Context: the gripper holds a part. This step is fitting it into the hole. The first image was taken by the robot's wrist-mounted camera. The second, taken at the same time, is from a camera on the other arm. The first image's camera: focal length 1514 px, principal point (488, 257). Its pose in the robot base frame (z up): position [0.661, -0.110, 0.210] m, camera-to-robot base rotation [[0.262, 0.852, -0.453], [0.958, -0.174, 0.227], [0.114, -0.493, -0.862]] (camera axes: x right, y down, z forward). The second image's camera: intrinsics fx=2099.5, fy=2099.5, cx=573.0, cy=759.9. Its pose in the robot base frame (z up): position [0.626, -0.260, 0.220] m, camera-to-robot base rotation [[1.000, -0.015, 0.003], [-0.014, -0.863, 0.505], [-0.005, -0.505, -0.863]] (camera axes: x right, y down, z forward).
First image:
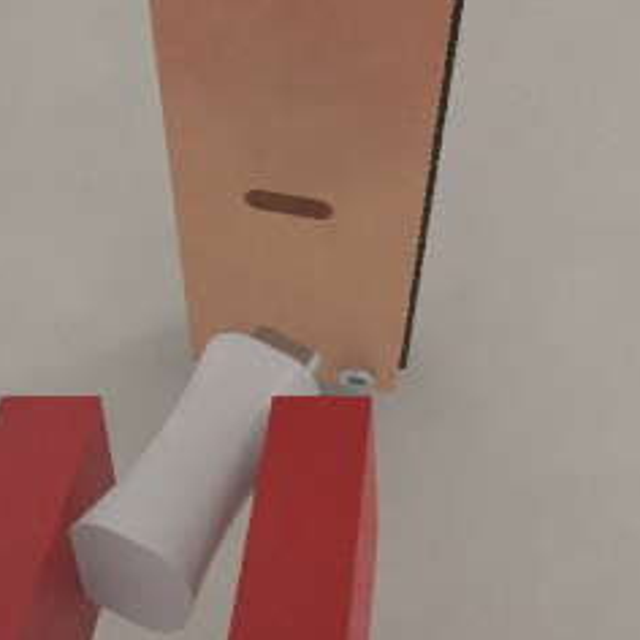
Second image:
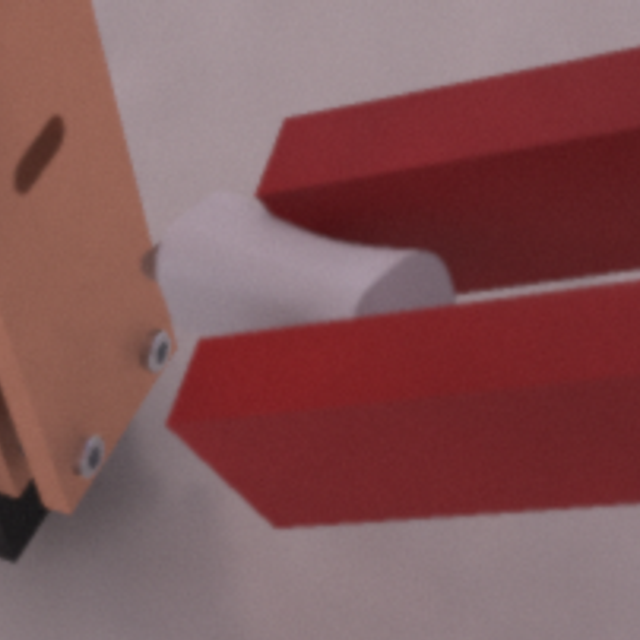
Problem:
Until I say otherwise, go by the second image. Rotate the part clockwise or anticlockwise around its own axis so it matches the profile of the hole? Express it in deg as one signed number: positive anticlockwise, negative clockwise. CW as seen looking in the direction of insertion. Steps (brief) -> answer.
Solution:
Across its tip, its midline runs from (141, 270) to (197, 227)
Matched to the hole, that would run from (143, 273) to (196, 224)
So it's rolled about 5° clockwise
Answer: 5
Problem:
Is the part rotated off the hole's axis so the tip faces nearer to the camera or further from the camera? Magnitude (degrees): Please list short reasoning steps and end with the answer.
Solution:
If it were straight, the part would be seen about 65° from end-on
It's seen about 41° from end-on
Its tail end leans 65 - 41 = 24° nearer to the camera, so its tip points further from the camera
Answer: 24 degrees further
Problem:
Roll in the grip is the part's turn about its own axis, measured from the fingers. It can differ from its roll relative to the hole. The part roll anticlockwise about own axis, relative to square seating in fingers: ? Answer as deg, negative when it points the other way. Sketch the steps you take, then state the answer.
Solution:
Across its tip, its midline runs from (141, 270) to (197, 227)
Square in the fingers, that would run from (146, 279) to (192, 218)
So it's rolled about 17° clockwise
Answer: -17
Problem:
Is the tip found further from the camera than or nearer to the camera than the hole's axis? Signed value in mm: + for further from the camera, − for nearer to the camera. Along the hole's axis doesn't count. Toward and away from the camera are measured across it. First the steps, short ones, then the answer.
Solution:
The second image: tip at (169, 248), hole at (39, 154)
The first image: tip at (288, 345), hole at (288, 204)
Let g be the gap along the axis, d the offset away from the second image's camera, and s the offset downward in the second image
s ≈ 5.6 mm
In the second image it looks 15.6 mm out along the axis: 0.88 g + 0.48 d - 0.01 s = 15.6
In the first image it looks 3.5 mm across the axis (right is positive): 0.72 d - 0.7 s = 3.5
Solving: g = 12.2 mm, d = 10.3 mm
Answer: 10.3
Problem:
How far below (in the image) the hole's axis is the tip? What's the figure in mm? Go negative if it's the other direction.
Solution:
5.6
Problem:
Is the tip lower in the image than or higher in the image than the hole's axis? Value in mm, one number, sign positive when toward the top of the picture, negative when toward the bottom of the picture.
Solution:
-5.6
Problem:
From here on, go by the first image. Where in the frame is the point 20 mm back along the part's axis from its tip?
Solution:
(206, 462)
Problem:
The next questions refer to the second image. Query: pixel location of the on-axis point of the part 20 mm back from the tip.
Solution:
(292, 290)
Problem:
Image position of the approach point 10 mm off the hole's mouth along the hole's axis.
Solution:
(123, 179)
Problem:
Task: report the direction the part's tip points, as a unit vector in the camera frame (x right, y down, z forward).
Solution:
[-0.75, -0.35, 0.56]
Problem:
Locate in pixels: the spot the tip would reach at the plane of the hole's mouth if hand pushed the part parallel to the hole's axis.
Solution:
(72, 219)
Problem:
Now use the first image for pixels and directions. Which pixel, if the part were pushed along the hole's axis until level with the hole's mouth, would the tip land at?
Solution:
(306, 257)
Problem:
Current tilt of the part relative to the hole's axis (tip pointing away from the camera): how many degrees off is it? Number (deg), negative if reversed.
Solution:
16
